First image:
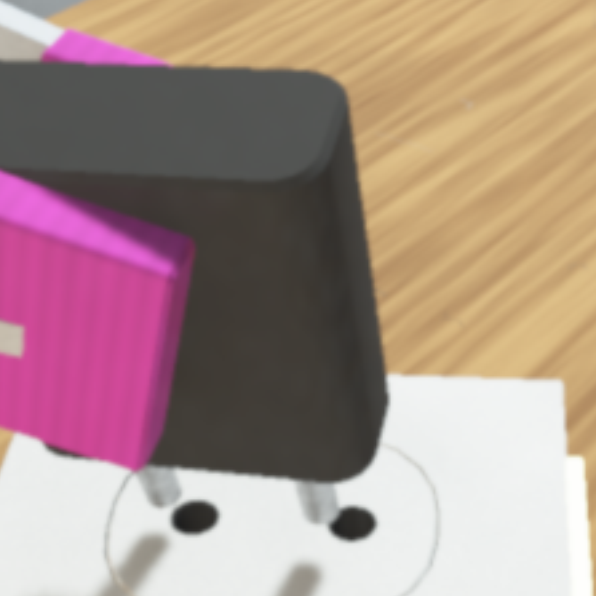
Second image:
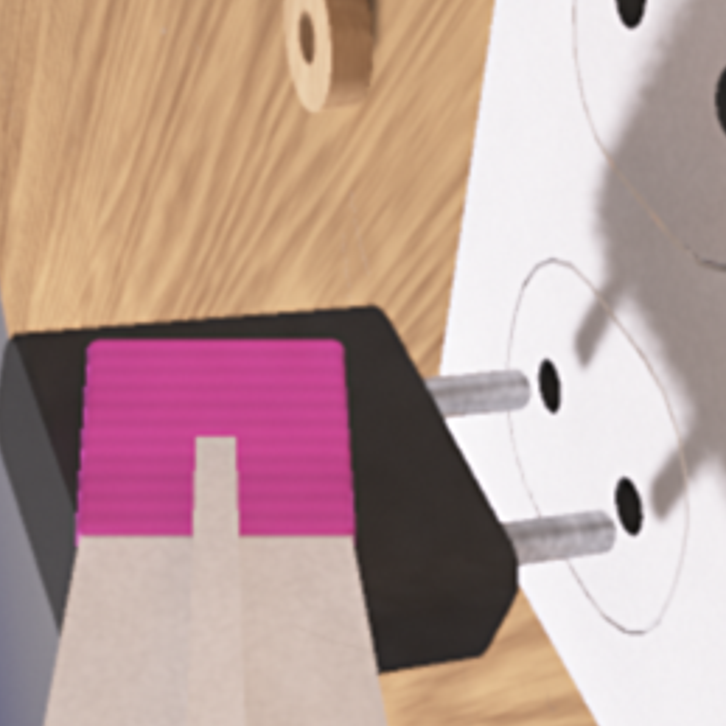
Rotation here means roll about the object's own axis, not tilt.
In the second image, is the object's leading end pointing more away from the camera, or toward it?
Away

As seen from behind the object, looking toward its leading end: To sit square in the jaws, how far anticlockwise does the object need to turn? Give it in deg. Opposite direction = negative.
1

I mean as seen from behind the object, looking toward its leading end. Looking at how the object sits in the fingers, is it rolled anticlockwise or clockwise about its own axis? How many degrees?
Clockwise, 1°
